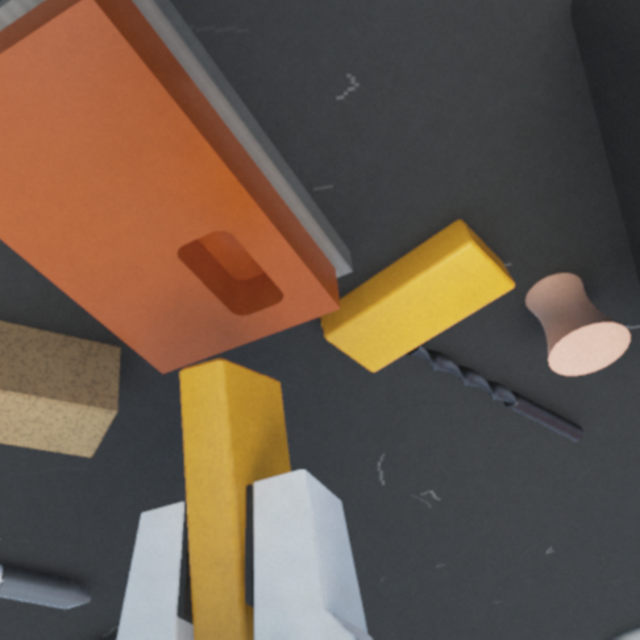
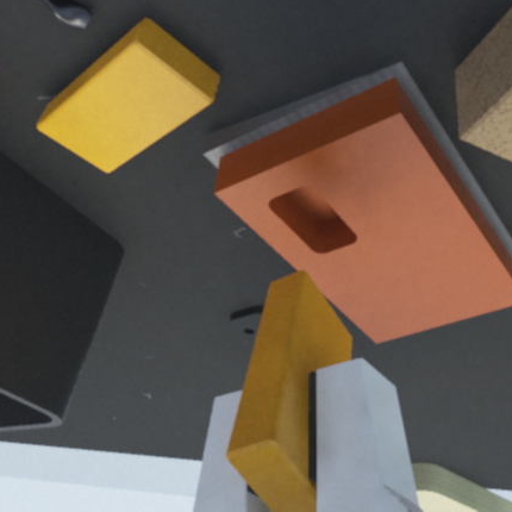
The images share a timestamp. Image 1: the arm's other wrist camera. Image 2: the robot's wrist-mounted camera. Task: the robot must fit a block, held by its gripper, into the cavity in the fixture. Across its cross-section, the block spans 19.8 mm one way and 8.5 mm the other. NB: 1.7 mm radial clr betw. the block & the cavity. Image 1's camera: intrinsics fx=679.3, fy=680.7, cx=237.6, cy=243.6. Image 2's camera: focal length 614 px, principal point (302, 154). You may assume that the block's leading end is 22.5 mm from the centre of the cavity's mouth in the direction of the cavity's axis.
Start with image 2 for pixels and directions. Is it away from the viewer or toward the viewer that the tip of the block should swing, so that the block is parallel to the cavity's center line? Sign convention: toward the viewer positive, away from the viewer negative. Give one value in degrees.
18
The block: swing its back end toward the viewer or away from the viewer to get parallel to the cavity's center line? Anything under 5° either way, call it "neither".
Away
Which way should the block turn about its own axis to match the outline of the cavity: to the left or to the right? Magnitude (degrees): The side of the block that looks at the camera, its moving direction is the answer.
0°
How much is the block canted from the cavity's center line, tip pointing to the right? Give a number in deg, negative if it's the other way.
6
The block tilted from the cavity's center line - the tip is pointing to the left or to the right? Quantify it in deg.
Right, 6°
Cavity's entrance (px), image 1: (232, 275)
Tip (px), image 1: (232, 374)
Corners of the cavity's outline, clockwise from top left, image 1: (171, 250), (225, 226), (288, 299), (237, 319)
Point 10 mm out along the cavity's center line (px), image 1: (231, 316)
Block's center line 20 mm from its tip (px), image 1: (243, 501)
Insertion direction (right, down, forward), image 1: [0.01, -0.70, 0.71]
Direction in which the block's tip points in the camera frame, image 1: [-0.09, -0.89, 0.45]
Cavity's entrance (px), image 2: (314, 222)
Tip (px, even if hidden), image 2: (311, 310)
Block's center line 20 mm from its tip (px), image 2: (299, 388)
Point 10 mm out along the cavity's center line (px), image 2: (314, 258)
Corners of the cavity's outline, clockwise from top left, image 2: (263, 202), (309, 183), (361, 240), (318, 256)
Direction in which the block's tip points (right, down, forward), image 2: [0.12, -0.44, 0.89]
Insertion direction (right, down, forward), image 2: [0.01, -0.70, 0.71]
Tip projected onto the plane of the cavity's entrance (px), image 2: (312, 222)
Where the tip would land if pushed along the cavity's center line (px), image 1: (234, 275)
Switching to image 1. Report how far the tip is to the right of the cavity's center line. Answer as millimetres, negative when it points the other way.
0.4
